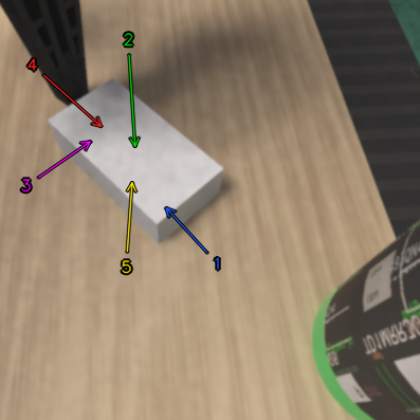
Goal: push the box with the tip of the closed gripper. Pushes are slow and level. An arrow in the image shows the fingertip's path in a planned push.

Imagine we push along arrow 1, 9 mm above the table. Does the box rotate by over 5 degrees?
No.
